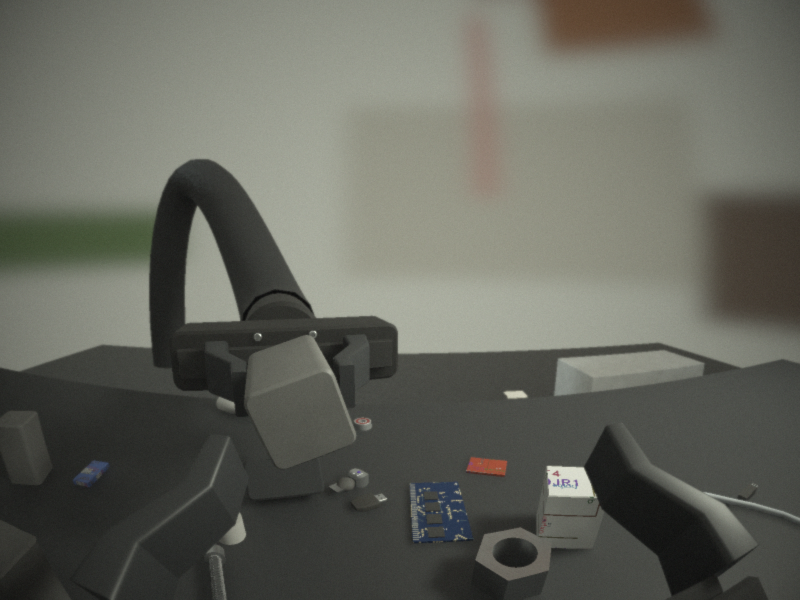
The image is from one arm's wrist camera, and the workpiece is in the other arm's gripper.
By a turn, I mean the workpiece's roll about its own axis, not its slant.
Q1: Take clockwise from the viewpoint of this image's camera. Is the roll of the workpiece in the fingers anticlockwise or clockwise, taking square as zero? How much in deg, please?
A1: anticlockwise, 17.1 degrees

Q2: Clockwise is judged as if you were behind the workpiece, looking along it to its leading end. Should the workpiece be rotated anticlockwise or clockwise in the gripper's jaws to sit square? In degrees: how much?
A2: anticlockwise, 17.1 degrees
